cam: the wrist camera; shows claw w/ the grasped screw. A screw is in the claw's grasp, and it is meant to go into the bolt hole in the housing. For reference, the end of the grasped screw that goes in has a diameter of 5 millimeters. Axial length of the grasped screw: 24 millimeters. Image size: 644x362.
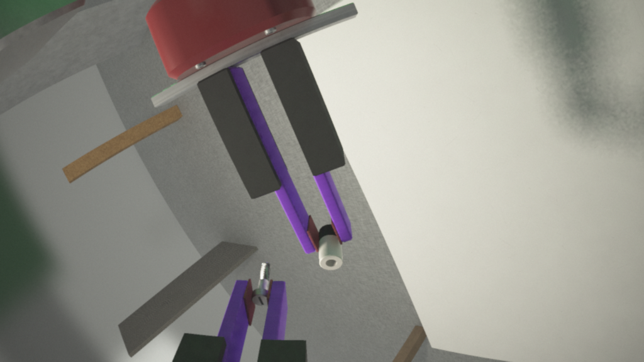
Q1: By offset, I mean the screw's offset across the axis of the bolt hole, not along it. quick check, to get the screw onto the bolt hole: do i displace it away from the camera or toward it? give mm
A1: toward the camera, 3.6 mm
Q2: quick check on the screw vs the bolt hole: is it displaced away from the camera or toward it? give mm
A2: away from the camera, 3.6 mm
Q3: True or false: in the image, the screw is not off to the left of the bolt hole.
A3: False
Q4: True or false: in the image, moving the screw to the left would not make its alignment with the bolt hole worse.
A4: False
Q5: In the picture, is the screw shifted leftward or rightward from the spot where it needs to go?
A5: It's shifted leftward.
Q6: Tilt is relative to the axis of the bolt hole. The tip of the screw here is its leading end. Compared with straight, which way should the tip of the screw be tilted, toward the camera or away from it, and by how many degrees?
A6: Toward the camera, 4°
